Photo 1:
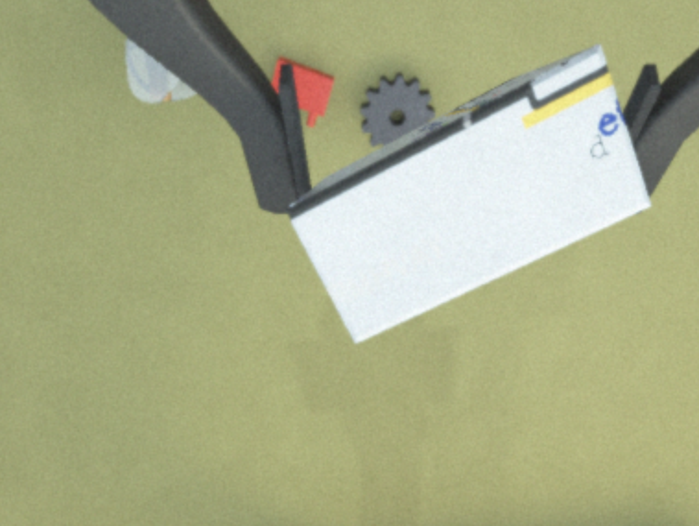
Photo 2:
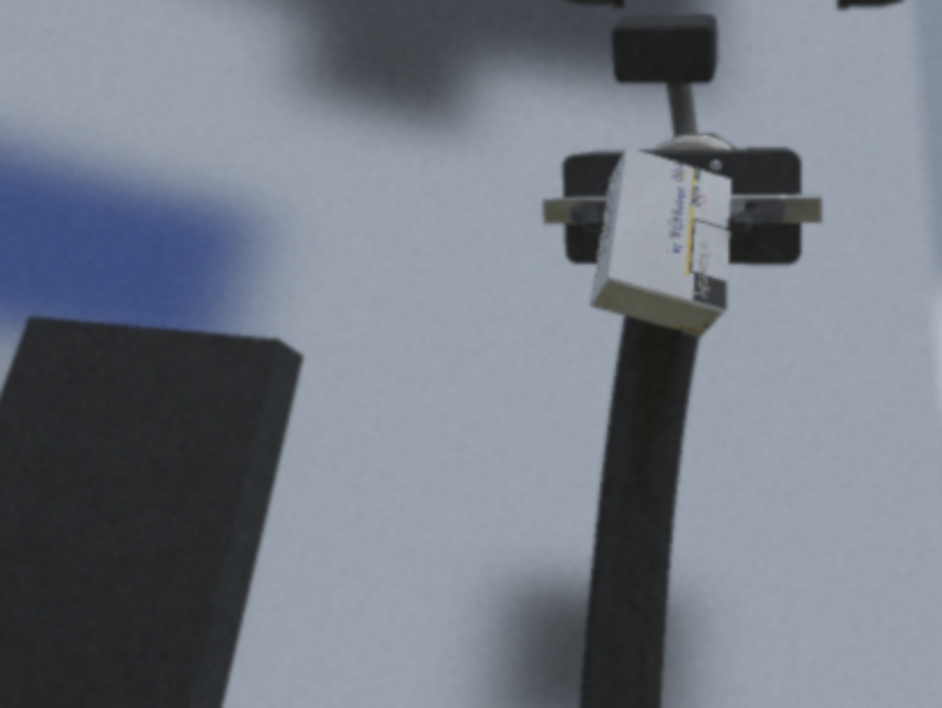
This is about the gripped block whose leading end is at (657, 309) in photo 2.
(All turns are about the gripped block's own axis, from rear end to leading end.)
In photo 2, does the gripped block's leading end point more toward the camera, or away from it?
toward

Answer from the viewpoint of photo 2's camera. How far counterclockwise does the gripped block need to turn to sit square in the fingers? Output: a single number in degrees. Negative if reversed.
+27
